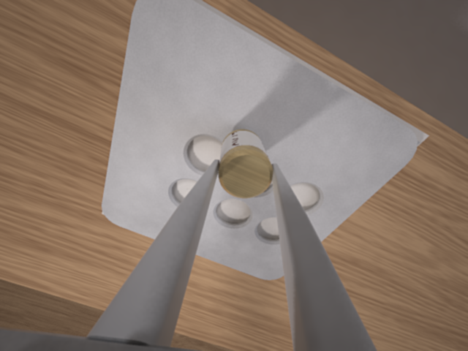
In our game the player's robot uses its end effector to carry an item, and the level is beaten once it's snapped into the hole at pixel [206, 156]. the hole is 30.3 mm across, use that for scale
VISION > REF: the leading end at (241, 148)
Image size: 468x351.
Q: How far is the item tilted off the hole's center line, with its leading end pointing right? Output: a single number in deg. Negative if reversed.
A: -4
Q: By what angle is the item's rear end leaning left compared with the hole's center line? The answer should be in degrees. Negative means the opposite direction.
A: -4
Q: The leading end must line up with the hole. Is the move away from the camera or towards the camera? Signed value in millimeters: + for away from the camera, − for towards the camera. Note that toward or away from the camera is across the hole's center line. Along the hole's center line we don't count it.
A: 16.6
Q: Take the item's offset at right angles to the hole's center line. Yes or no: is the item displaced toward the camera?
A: Yes
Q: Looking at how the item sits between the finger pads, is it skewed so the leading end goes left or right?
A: Left
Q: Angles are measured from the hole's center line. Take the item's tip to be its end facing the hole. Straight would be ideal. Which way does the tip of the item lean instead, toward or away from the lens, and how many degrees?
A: Away from the lens, 6°
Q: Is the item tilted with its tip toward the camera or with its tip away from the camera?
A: It's tilted 6° with its tip away from the camera.
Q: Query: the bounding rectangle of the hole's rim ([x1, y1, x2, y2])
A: [186, 136, 227, 174]
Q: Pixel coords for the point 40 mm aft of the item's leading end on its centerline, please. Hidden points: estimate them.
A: (245, 176)
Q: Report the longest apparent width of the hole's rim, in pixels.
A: 42 px
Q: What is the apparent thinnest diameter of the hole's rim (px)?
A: 36 px
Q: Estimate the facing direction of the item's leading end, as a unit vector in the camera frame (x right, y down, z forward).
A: [-0.02, -0.46, 0.89]
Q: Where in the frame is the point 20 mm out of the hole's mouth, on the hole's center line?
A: (200, 170)
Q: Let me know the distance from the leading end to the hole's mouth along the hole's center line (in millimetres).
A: 5.7 mm
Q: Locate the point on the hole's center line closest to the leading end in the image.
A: (204, 160)
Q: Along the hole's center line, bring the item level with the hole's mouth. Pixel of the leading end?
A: (242, 145)
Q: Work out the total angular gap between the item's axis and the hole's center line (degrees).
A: 7°
